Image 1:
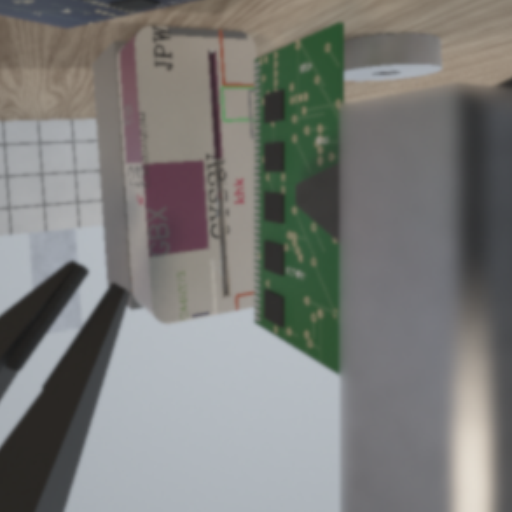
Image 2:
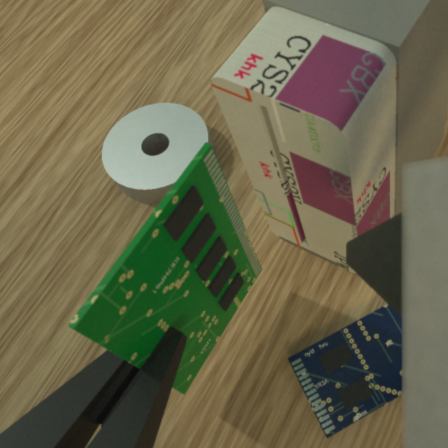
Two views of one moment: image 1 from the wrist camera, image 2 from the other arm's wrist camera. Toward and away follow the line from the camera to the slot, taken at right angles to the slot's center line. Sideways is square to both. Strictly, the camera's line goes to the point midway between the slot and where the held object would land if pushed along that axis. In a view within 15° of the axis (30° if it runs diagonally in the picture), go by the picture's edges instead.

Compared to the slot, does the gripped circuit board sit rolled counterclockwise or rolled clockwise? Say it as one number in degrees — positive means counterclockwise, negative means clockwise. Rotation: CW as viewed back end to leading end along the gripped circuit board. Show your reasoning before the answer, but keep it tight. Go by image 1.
Across its leading end, its midline runs from (256, 65) to (256, 316)
Matched to the slot, that would run from (248, 65) to (263, 315)
So it's rolled about 4° clockwise
So: -4
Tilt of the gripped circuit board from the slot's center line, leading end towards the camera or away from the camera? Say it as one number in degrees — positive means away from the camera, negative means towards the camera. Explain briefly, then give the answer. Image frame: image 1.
If it were straight, the gripped circuit board would be seen about 24° from end-on
It's seen about 23° from end-on
Its back end leans 24 - 23 = 1° towards the camera, so its leading end points away from the camera
So: 1
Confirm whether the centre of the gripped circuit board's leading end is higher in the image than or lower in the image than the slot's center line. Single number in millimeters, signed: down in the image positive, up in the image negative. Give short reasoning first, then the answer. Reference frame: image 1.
Leading end at (256, 191), slot at (219, 174)
Gap along the axis ≈ 17.8 mm
Pushed straight in, it lands at (234, 189)
Its miss has a component of 14.3 px down in the image
Scale that way ≈ 3.03 px/mm
Offset = 14.3 / 3.03 = 4.7 mm
So: 4.7
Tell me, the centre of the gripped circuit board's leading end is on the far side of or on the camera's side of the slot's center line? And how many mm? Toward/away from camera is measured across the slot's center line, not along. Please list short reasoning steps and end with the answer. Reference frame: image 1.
Image 1: leading end at (256, 191), slot at (219, 174)
Image 2: leading end at (240, 219), slot at (287, 189)
Let g be the gap along the axis, d the offset away from image 1's camera, and s the offset downward in image 1
s ≈ 4.7 mm
In image 1 it looks 11.2 mm out along the axis: 0.35 g + 0.94 d - 0.03 s = 11.2
In image 2 it looks 15.4 mm out along the axis: 0.93 g + 0.12 d - 0.36 s = 15.4
Solving: g = 17.7 mm, d = 5.5 mm
So: Far side, 5.5 mm
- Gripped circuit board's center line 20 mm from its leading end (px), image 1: (284, 193)
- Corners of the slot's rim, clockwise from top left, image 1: (209, 55), (215, 55), (229, 290), (223, 291)
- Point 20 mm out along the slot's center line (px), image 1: (243, 174)
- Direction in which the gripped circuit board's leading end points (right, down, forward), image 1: [-0.47, 0.00, 0.88]
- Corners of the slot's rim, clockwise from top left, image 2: (259, 109), (266, 112), (306, 243), (302, 241)
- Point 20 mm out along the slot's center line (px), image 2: (253, 239)
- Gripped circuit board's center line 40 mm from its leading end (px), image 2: (161, 336)
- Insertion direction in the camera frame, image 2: [0.46, -0.79, 0.40]
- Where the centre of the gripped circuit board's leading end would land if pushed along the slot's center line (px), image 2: (271, 174)
